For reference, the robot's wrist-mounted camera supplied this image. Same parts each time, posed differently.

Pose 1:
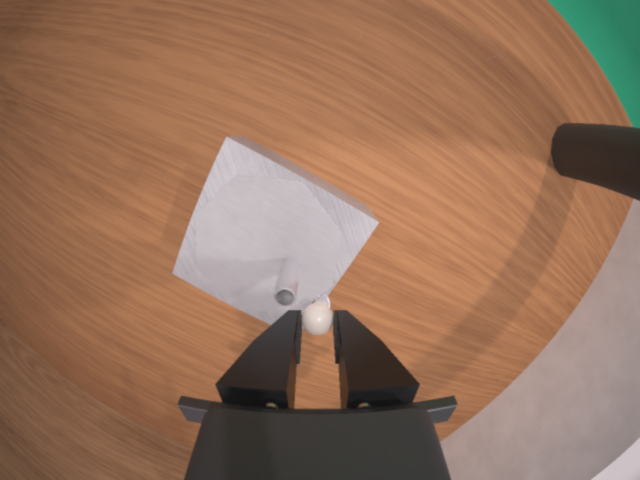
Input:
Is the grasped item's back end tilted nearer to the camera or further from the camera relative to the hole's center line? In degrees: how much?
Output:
Nearer, 9 deg
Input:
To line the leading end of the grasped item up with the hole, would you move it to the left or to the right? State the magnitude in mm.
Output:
Left, 25.1 mm

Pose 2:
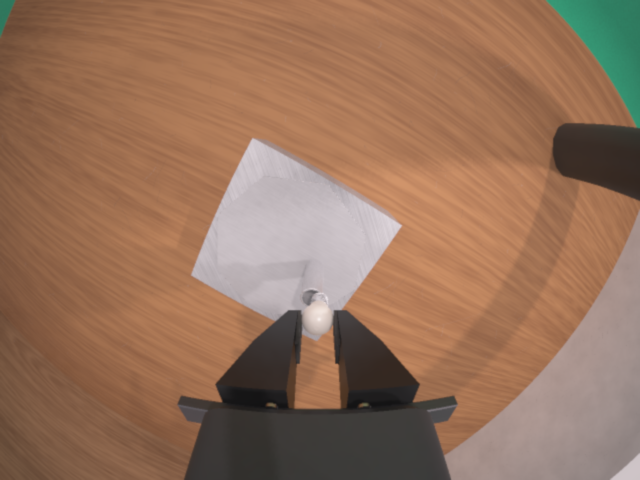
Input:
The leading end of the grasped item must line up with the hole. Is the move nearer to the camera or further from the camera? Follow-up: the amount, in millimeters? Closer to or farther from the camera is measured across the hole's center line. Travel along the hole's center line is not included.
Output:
Further, 0.9 mm
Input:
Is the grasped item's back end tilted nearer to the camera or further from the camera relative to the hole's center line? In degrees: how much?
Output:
Nearer, 3 deg
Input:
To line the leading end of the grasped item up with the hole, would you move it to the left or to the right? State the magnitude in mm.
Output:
Left, 5.7 mm

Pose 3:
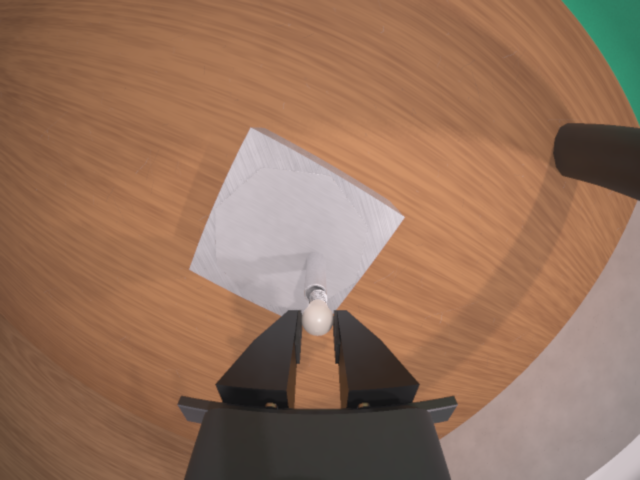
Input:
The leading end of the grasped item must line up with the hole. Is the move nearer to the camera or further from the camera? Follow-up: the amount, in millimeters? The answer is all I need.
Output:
Nearer, 0.6 mm
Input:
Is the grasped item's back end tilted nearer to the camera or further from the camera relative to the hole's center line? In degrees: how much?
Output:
0 deg
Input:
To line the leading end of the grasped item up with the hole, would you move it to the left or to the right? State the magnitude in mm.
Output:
Left, 2.0 mm

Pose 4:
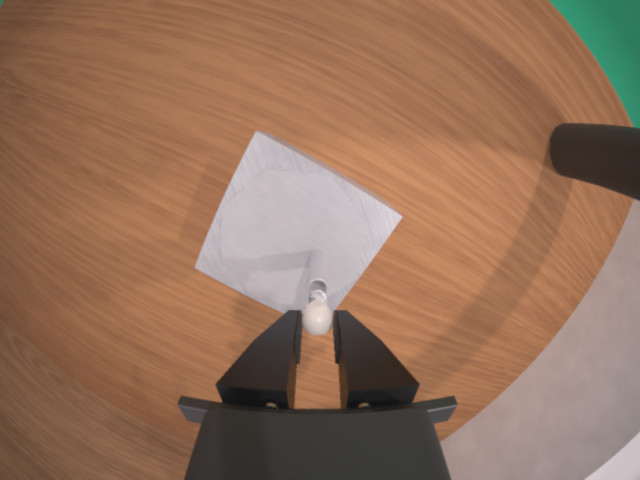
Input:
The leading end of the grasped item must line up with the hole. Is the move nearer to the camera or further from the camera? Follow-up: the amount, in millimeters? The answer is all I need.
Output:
0.0 mm
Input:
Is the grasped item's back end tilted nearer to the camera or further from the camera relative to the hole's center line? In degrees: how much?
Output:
0 deg
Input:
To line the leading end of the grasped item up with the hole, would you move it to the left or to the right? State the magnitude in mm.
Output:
0.0 mm

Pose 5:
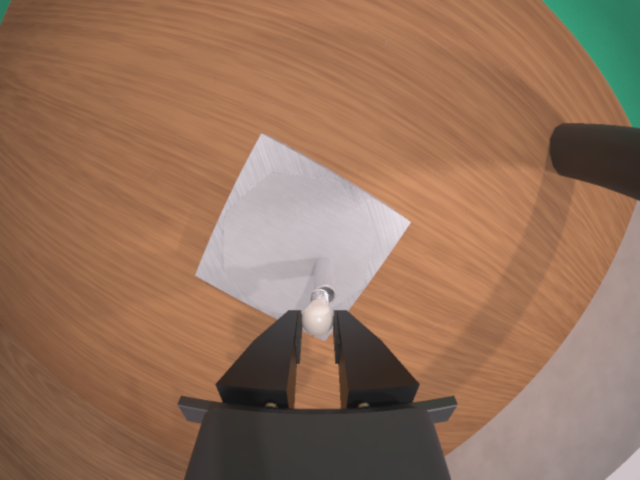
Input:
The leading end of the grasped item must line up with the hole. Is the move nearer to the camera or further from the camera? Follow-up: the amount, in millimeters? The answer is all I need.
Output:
Further, 0.3 mm
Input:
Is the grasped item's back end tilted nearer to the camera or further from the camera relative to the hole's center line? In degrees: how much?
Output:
Further, 6 deg
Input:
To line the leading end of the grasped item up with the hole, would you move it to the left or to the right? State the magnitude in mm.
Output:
Right, 3.5 mm

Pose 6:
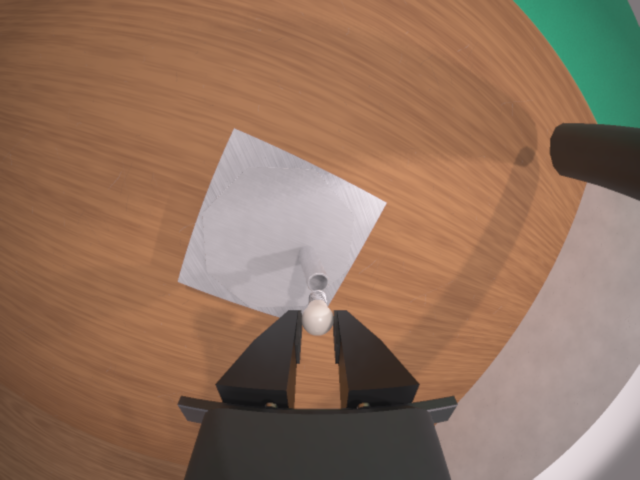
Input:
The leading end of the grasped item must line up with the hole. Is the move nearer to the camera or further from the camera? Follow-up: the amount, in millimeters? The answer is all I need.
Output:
Nearer, 5.3 mm
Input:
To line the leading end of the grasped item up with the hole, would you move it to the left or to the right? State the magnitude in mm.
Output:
Right, 3.9 mm

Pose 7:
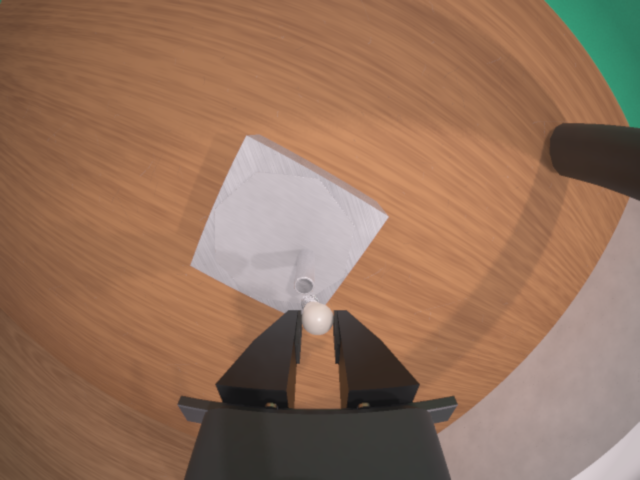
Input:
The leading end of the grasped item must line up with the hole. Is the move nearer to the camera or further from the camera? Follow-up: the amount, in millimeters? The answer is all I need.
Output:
Further, 1.5 mm
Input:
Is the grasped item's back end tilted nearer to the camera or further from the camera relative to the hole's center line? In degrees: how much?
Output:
Nearer, 11 deg
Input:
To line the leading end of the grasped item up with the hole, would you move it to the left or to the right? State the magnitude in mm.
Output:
Left, 4.2 mm

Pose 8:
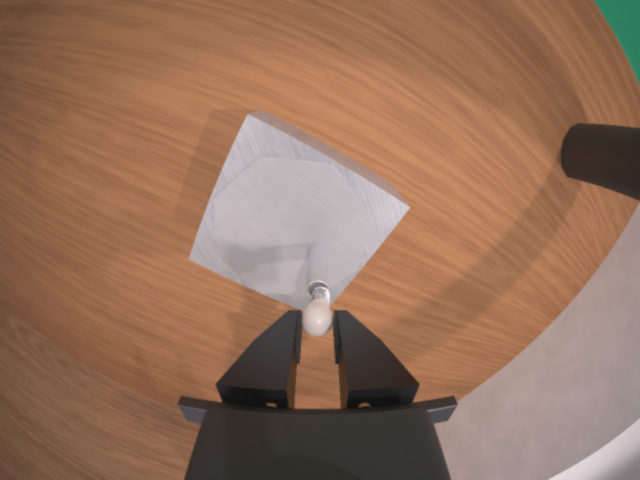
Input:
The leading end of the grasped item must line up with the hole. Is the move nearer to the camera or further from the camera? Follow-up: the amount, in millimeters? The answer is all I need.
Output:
Nearer, 1.0 mm
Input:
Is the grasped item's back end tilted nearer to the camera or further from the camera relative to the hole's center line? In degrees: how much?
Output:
0 deg
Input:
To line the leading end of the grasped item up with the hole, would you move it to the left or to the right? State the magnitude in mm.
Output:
Left, 2.3 mm
